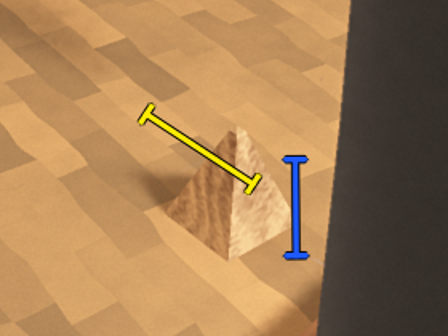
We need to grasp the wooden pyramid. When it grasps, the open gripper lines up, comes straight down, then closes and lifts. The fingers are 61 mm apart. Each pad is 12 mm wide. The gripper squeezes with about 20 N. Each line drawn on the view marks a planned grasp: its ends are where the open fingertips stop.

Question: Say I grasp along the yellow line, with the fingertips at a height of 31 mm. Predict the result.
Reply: It's held firmly, and lifts cleanly.
